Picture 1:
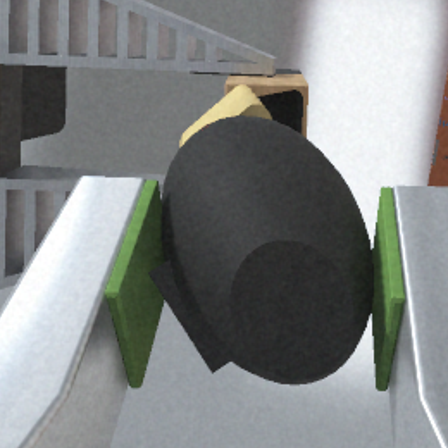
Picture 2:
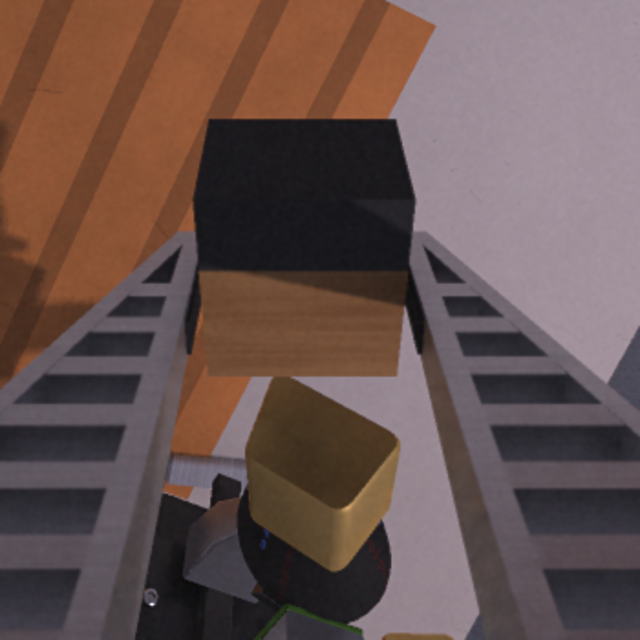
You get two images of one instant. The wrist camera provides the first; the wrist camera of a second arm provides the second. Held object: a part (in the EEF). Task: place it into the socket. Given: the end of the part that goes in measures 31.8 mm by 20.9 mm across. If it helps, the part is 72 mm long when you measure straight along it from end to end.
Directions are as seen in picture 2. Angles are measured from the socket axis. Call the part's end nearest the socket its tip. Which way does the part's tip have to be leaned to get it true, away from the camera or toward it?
Away

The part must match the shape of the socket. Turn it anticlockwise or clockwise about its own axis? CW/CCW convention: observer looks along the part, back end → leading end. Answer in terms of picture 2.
Clockwise

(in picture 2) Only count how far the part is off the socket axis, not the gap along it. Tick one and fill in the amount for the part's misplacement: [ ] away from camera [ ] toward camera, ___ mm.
Toward camera, 6.5 mm

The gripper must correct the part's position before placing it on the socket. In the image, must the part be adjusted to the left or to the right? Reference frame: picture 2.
To the left

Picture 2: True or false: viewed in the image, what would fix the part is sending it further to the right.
False

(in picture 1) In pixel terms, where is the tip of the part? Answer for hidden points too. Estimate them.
(239, 157)

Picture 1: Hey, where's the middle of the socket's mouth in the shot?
(265, 143)

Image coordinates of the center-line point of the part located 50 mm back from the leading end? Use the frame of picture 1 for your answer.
(268, 238)

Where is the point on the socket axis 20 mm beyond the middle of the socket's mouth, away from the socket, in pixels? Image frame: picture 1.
(265, 162)

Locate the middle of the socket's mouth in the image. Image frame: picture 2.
(301, 327)

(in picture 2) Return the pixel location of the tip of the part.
(315, 440)

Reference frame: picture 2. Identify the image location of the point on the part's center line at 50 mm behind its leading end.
(312, 541)

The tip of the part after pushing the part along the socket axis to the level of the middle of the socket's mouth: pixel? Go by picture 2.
(317, 354)

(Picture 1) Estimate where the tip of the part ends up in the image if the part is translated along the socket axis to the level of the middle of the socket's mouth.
(242, 133)

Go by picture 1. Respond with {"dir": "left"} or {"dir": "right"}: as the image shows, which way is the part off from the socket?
{"dir": "left"}

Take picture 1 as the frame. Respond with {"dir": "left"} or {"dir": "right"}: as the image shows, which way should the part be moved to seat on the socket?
{"dir": "right"}

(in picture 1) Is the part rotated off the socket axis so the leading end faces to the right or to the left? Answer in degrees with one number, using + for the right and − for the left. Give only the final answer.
-7

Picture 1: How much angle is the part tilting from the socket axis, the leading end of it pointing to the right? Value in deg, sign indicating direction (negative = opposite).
-7
